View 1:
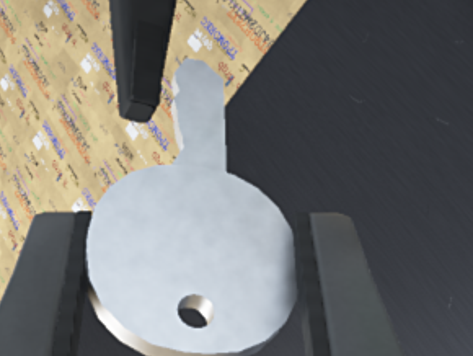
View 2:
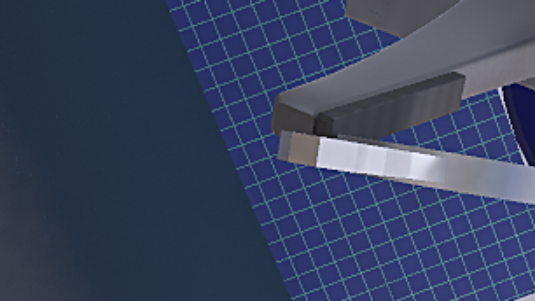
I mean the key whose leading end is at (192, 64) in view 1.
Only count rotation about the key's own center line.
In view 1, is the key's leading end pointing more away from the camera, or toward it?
away
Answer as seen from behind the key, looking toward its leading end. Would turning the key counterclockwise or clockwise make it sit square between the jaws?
counterclockwise
